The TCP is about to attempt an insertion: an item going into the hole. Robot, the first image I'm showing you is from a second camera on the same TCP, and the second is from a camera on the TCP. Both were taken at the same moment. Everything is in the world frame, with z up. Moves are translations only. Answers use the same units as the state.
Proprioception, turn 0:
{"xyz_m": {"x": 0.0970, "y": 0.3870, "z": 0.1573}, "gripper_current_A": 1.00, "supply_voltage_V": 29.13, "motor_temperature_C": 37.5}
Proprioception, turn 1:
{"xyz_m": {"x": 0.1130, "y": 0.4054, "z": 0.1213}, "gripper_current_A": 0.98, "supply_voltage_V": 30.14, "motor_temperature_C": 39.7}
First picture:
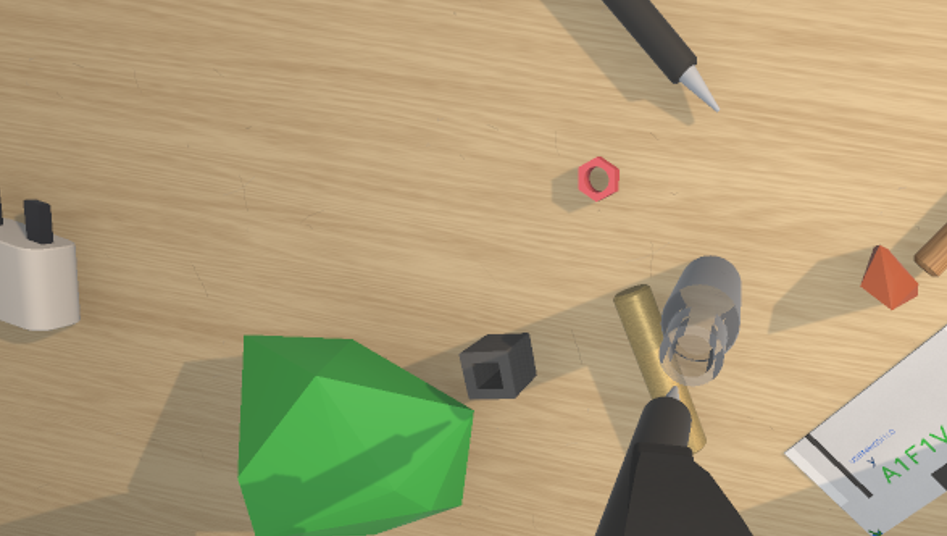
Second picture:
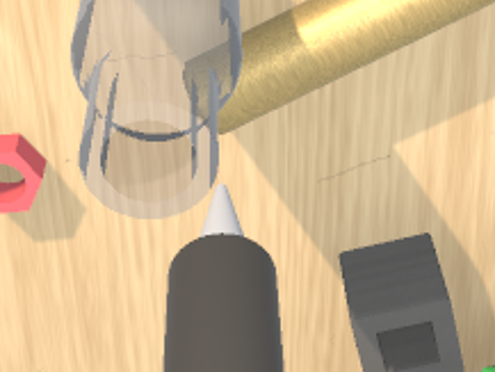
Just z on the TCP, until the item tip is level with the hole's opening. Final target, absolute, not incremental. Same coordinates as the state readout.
{"x": 0.1130, "y": 0.4054, "z": 0.1191}

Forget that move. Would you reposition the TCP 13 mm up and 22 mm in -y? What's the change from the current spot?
{"x": 0.0000, "y": -0.0220, "z": 0.0130}
